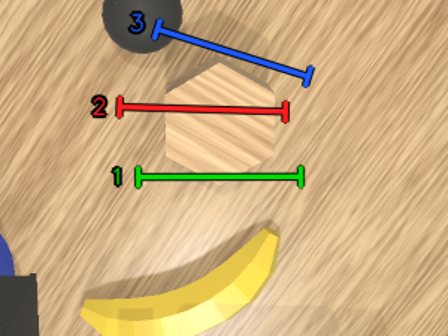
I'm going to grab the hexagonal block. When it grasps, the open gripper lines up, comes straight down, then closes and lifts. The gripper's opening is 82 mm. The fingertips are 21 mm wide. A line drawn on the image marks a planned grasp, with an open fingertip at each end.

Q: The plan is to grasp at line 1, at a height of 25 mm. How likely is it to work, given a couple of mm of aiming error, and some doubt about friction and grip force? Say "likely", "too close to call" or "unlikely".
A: unlikely
